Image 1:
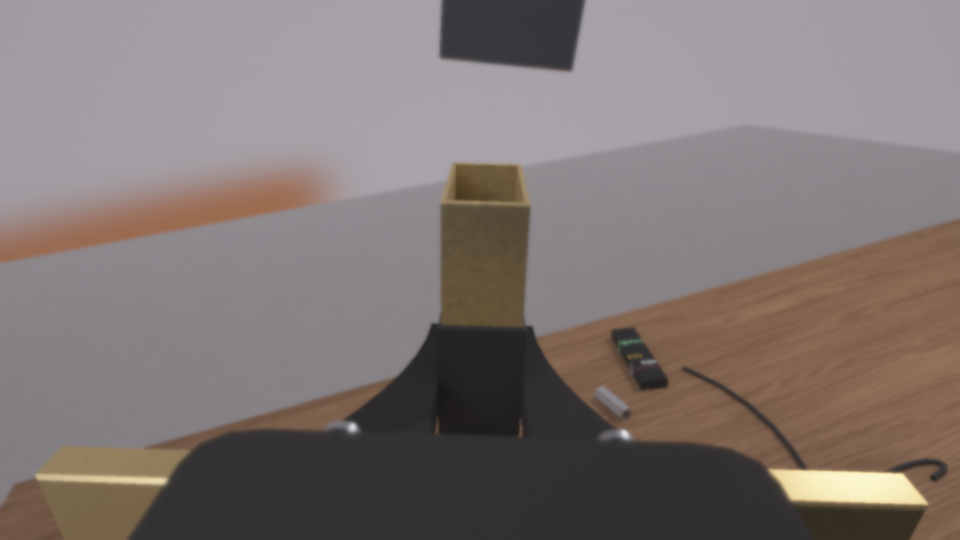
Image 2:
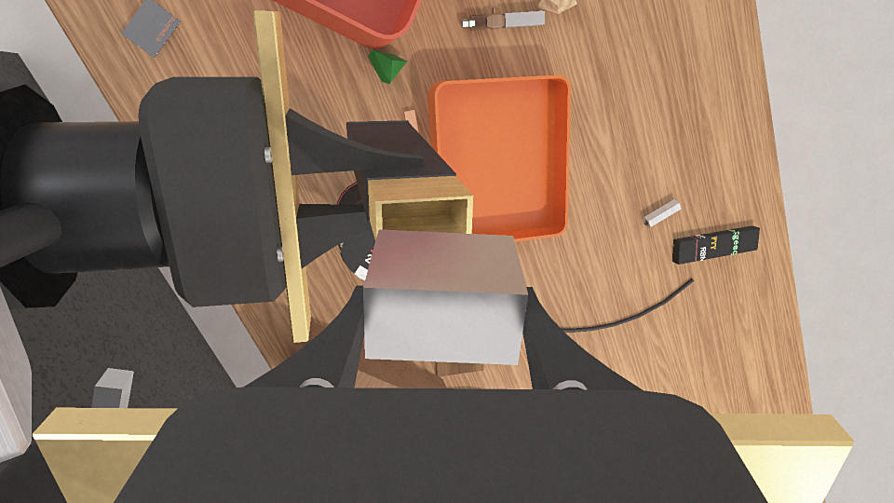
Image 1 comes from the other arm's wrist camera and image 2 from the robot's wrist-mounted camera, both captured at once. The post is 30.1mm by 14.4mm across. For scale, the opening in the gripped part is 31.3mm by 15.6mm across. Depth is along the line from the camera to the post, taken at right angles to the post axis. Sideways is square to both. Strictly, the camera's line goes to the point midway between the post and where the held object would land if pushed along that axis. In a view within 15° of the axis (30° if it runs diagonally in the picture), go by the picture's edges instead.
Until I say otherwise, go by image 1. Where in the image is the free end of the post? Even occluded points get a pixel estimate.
(486, 181)
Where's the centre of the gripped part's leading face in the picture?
(507, 34)
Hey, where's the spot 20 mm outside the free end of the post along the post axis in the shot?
(489, 66)
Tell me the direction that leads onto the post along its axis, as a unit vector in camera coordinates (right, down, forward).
[-0.02, 0.92, 0.39]
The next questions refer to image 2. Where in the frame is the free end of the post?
(425, 220)
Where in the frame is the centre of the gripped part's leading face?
(444, 264)
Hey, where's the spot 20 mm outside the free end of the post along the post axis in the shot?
(439, 246)
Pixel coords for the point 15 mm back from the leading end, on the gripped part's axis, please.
(444, 294)
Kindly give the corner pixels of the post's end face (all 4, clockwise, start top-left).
(375, 201), (473, 195), (471, 238), (377, 246)
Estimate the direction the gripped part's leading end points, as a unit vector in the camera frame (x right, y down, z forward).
[0.01, -0.47, 0.88]
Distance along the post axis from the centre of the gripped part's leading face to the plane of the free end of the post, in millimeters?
25.0 mm
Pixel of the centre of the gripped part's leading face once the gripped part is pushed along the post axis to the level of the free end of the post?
(425, 229)
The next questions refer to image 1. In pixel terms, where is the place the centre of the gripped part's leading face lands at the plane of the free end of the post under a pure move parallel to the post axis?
(501, 181)
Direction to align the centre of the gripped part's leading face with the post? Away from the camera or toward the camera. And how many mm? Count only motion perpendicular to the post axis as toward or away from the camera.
toward, 0.1 mm
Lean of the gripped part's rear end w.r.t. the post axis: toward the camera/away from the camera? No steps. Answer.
toward
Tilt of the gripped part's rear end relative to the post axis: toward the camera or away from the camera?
toward
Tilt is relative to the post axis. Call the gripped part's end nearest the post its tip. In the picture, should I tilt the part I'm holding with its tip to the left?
No
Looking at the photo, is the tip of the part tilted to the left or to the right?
To the left.
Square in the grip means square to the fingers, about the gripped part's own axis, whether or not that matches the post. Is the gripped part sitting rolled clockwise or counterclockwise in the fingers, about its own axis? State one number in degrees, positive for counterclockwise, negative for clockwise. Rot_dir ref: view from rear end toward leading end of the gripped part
-2
